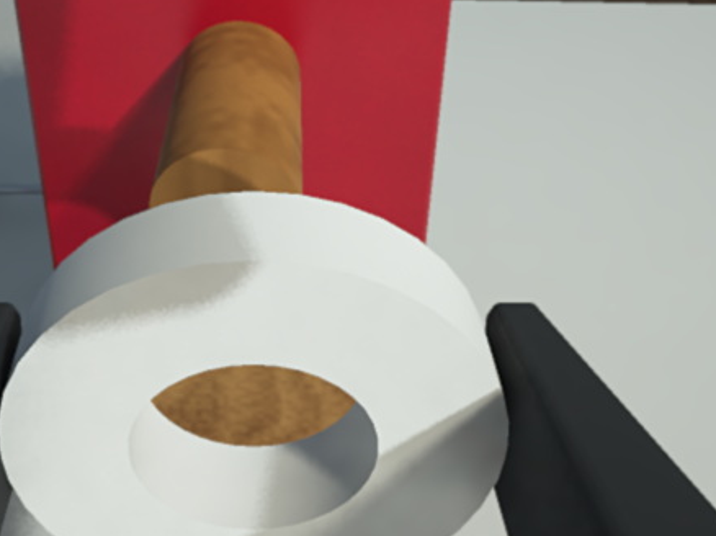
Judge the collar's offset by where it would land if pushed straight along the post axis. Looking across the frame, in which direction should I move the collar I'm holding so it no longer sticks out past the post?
To the left.

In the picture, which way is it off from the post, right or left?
right

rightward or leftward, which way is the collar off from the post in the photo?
rightward

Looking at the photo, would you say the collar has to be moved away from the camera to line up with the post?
Yes

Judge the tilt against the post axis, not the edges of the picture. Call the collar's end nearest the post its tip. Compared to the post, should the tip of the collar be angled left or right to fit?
Right.

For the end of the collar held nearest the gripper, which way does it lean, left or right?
right

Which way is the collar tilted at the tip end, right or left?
Left
